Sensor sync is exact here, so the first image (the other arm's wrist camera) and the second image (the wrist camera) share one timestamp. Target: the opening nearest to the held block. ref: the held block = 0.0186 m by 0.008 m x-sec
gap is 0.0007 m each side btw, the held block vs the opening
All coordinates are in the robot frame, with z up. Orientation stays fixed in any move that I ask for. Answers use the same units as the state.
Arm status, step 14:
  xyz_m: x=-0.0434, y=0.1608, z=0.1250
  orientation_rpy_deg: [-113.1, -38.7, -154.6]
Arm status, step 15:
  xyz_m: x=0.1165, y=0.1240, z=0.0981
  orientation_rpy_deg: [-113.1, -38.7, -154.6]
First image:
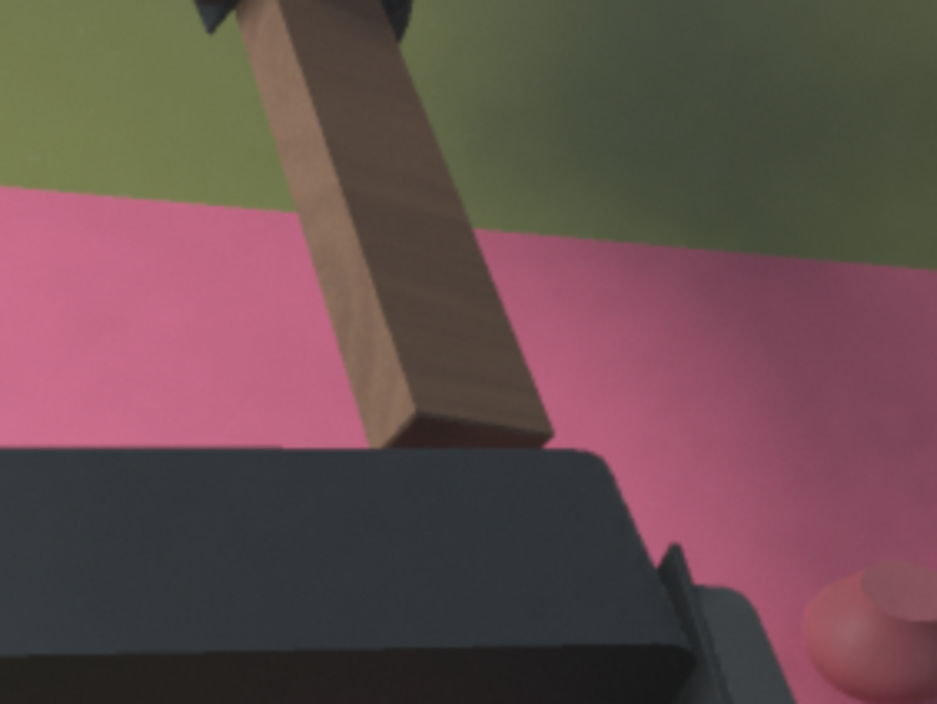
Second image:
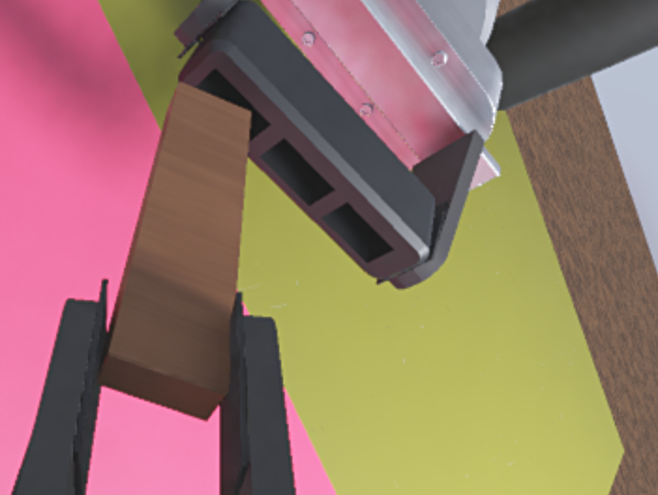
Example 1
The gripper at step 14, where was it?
x=-0.0434, y=0.1608, z=0.1250
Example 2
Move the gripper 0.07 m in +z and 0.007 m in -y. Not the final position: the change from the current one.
x=0.0000, y=-0.0070, z=0.0700
